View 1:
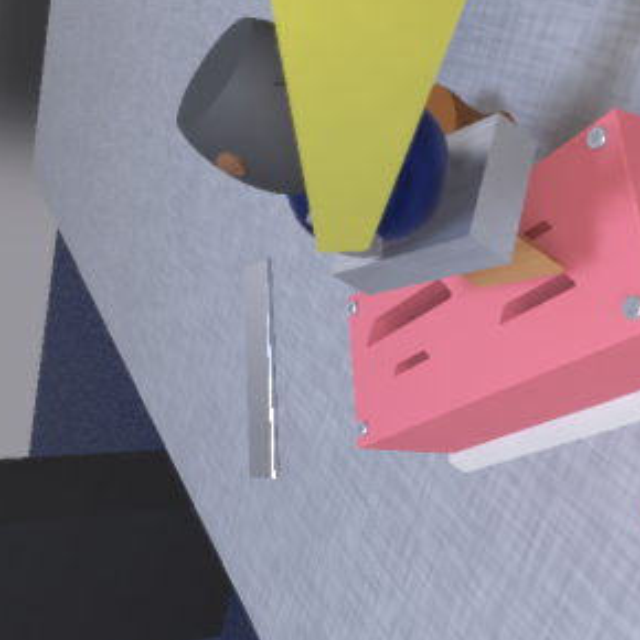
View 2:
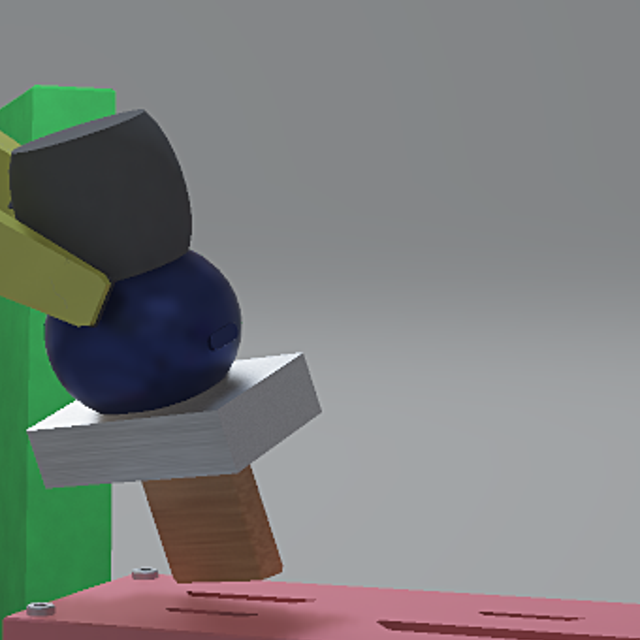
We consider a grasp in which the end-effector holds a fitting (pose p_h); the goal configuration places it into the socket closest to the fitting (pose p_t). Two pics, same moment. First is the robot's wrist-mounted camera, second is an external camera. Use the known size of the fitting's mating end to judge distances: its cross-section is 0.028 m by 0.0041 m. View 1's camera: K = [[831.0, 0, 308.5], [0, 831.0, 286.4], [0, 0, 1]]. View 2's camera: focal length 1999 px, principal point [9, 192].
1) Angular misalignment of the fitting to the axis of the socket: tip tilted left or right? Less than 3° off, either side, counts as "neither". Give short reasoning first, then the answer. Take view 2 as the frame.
Tip at [223, 578]
50 mm back along its center line: [146, 343]
If it were straight, that would be at [213, 327]
The difference has a component of 66.2 px left
At about 5.06 px/mm, that's 66.2 / 5.06 = 13.1 mm
Its tail end leans asin(13.1 / 50) = 15° that way, so its tip points right
Answer: right
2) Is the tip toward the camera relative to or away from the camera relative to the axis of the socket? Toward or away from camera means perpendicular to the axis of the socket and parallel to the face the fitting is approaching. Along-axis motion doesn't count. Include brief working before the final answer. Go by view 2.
View 2: tip at [223, 578], socket at [246, 597]
View 1: tip at [523, 273], socket at [534, 297]
Let g be the gap along the axis, d the offset away from view 2's camera, and s the offset to the right in view 2
s ≈ -4.4 mm
In view 2 it looks 3.9 mm out along the axis: 0.98 g + 0.18 d = 3.9
In view 1 it looks 3.6 mm out along the axis: 0.76 g - 0.52 d + 0.39 s = 3.6
Solving: g = 4.6 mm, d = -3.5 mm
Answer: toward
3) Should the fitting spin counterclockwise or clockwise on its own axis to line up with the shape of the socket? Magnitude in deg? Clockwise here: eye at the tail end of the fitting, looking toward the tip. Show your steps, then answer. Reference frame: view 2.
Across its tip, its midline runs from [173, 579] to [275, 576]
Matched to the socket, that would run from [167, 584] to [281, 570]
So it's rolled about 11° clockwise
Answer: 11° counterclockwise
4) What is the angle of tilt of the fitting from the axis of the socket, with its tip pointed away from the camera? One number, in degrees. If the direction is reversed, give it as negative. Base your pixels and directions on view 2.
+10
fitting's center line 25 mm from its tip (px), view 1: [453, 228]
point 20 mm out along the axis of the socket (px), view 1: [471, 287]
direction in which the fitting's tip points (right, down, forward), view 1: [0.79, 0.42, 0.45]
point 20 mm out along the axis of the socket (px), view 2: [242, 497]
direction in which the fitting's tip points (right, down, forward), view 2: [0.31, 0.94, 0.11]
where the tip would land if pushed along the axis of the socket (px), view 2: [224, 601]
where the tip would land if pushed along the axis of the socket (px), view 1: [537, 276]
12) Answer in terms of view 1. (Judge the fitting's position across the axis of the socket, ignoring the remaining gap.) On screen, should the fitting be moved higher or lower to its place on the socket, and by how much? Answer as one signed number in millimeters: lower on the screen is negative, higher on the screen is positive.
-5.7 mm
